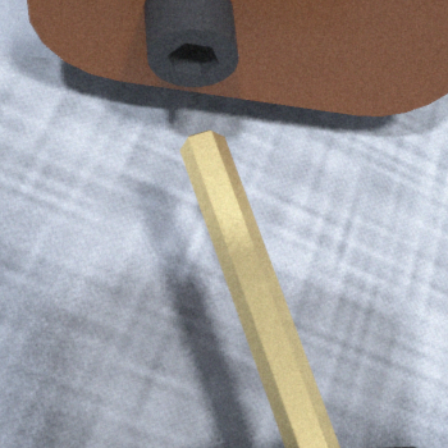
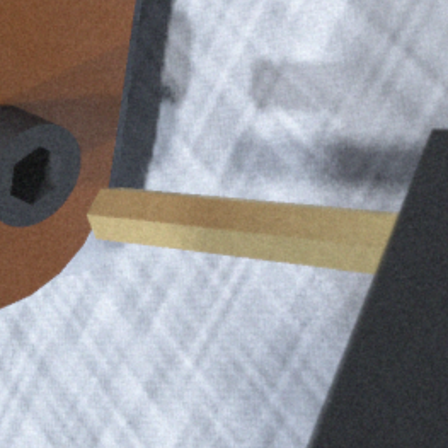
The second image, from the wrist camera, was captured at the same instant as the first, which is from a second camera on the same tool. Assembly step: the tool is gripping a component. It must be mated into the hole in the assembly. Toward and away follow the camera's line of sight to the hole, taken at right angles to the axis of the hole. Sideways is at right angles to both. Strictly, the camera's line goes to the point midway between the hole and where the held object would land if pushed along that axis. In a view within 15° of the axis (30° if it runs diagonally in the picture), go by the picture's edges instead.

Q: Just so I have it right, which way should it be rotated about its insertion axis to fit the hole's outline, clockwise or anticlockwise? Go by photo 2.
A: Clockwise
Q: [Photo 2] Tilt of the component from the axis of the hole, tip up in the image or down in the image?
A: down
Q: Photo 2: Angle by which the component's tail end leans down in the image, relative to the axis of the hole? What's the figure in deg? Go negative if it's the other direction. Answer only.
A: -12
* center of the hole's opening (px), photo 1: (193, 59)
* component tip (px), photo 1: (201, 141)
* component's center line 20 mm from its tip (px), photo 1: (267, 322)
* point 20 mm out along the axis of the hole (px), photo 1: (208, 228)
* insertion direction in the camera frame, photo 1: [-0.17, -0.91, 0.38]
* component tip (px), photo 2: (107, 212)
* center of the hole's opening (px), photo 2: (36, 175)
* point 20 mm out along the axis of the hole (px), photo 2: (189, 251)
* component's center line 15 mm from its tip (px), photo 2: (237, 226)
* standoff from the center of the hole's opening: 10.2 mm
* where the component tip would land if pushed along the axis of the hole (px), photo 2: (33, 176)
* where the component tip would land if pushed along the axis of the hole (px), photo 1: (194, 58)
